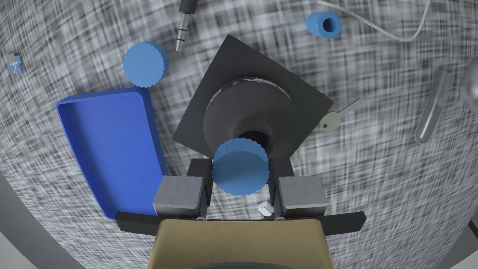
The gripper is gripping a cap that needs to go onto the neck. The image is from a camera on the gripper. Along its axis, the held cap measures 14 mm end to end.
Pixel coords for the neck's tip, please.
(253, 145)
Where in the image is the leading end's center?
(240, 161)
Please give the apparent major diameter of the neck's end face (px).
41 px
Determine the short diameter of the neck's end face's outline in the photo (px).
34 px
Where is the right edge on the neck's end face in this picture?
(273, 144)
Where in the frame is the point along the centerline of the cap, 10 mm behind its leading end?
(240, 170)
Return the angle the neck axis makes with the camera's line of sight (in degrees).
32°
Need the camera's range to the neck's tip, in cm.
15.4 cm
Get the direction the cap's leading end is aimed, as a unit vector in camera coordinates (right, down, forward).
[0.00, -0.48, 0.88]
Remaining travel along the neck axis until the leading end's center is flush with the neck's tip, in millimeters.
11.2 mm
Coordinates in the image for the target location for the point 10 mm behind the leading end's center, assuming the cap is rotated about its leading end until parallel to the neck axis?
(240, 170)
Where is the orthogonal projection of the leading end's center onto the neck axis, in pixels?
(253, 154)
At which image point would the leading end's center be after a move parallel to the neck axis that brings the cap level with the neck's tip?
(240, 151)
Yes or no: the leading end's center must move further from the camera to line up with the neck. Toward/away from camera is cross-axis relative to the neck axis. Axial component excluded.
No
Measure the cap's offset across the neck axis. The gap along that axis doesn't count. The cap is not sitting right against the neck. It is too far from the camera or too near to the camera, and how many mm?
Too far from the camera, by 4.6 mm.
